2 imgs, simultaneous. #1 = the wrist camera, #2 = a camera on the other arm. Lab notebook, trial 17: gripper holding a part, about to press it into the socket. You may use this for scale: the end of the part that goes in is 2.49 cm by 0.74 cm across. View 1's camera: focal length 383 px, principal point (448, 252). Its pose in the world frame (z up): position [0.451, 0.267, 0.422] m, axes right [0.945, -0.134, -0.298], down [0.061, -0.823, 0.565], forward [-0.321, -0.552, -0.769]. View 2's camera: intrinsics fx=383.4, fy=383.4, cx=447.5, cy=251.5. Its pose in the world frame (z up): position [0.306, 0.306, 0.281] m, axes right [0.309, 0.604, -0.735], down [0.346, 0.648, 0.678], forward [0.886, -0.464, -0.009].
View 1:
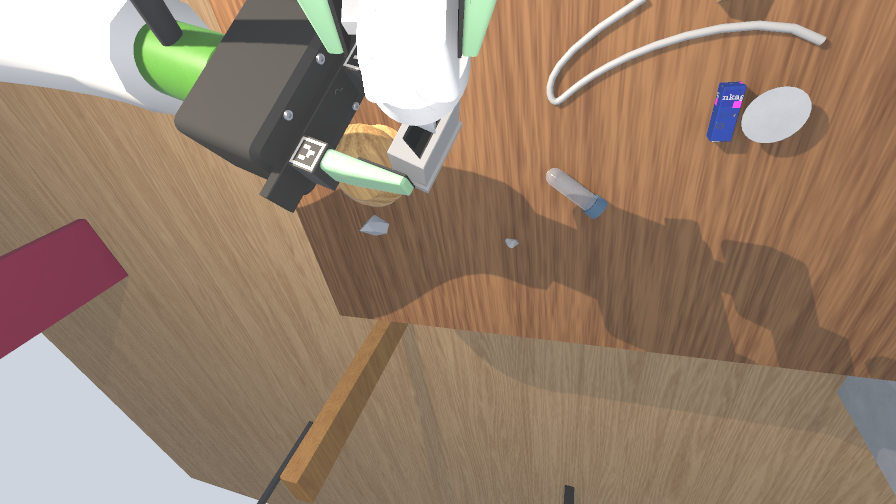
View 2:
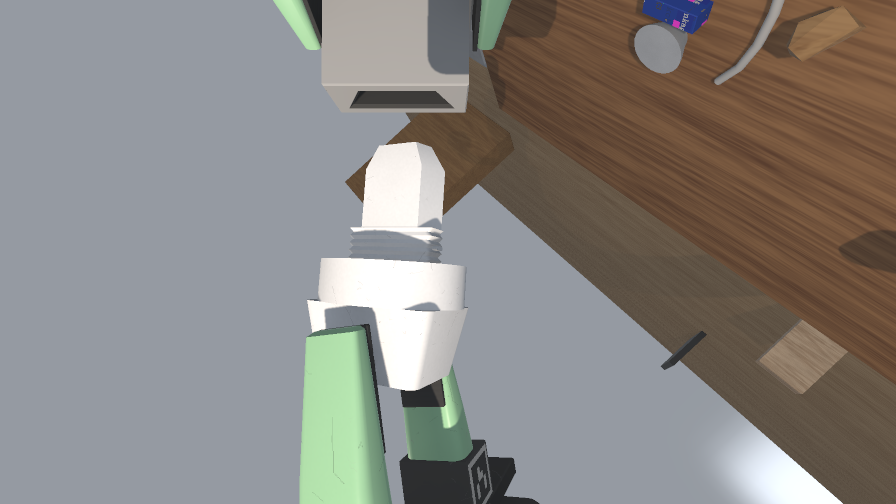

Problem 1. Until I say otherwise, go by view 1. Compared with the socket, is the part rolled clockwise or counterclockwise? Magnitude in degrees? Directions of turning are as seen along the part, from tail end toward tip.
counterclockwise, 24 degrees
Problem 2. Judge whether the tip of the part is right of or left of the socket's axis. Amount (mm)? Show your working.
Tip at (428, 112), socket at (424, 124)
Gap along the axis ≈ 12.3 mm
Pushed straight in, it lands at (429, 126)
Its miss has a component of 5.7 px right
Scale that way ≈ 2.24 px/mm
Offset = 5.7 / 2.24 = 2.5 mm
Answer: right, 2.5 mm
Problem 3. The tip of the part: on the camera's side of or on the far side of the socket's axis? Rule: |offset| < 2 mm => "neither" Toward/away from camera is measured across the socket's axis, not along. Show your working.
View 1: tip at (428, 112), socket at (424, 124)
View 2: tip at (401, 146), socket at (399, 100)
Let g be the gap along the axis, d the offset away from view 1's camera, and s the offset to the right in view 1
s ≈ 2.6 mm
In view 1 it looks 4.4 mm out along the axis: 0.45 g + 0.89 d - 0.01 s = 4.4
In view 2 it looks 12.3 mm out along the axis: 0.92 g - 0.25 d + 0.31 s = 12.3
Solving: g = 12.2 mm, d = -1.2 mm
Answer: neither
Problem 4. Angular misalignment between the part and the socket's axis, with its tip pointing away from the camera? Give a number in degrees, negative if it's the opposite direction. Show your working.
Tip at (428, 112)
50 mm back along its center line: (410, 30)
If it were straight, that would be at (421, 24)
The difference has a component of 4.7 px towards the camera
At about 3.17 px/mm, that's 4.7 / 3.17 = 1.5 mm
Its tail end leans asin(1.5 / 50) = 2° that way, so its tip points away from the camera
Answer: 2
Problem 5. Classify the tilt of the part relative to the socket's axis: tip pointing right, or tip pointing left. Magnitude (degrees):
right, 4 degrees
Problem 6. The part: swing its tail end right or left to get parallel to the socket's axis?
right
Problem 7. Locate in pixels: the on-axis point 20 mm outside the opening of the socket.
(421, 100)
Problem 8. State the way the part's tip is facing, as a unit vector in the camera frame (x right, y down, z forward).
[0.06, 0.11, 0.99]
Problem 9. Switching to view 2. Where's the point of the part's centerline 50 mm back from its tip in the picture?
(389, 323)
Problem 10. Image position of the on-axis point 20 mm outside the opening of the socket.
(399, 171)
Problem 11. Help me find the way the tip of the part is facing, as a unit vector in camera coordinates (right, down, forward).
[0.06, -1.00, 0.08]
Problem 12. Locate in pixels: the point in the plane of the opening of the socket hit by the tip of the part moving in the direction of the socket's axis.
(401, 104)
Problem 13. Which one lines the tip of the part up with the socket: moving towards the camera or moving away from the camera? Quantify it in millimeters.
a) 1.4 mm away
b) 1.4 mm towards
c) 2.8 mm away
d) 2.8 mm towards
d
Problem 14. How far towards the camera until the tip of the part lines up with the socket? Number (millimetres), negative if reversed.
2.8
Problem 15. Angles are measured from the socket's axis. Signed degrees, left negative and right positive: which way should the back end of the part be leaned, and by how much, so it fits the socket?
+4°
